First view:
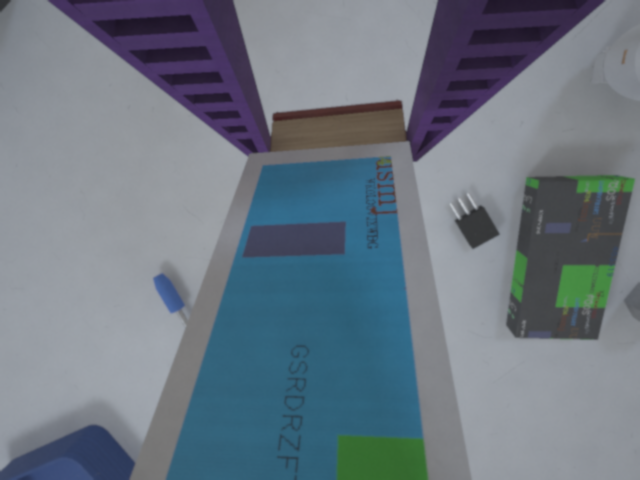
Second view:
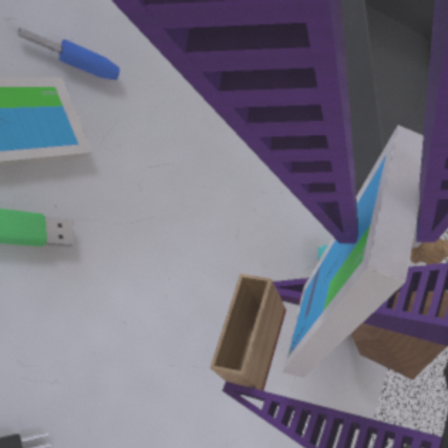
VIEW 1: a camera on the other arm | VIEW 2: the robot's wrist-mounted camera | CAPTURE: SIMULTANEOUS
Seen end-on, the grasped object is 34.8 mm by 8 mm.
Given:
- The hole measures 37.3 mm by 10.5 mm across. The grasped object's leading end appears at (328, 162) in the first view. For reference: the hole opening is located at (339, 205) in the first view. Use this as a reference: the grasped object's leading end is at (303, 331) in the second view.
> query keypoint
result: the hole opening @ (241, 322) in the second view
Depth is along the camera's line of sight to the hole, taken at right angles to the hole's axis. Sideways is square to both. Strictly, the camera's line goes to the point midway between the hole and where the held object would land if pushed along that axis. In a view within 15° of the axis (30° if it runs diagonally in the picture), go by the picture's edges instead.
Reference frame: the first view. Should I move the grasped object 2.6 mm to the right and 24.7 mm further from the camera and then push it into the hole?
No. Tilt the grasped object's back end 3° to the right and 21° further from the camera, pivoting on its tip. Then make that move, and guide it straight in.

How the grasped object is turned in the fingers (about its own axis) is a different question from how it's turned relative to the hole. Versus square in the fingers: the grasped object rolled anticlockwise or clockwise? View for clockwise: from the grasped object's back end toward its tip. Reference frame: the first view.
Clockwise
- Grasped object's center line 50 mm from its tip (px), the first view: (307, 390)
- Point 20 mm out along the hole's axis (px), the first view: (341, 271)
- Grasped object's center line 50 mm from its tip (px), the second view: (341, 280)
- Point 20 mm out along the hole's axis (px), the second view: (225, 301)
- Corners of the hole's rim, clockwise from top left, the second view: (242, 276), (267, 281), (240, 371), (214, 365)
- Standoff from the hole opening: 1.9 mm
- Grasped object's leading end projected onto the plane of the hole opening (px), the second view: (304, 332)
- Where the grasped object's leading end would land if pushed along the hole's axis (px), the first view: (328, 155)
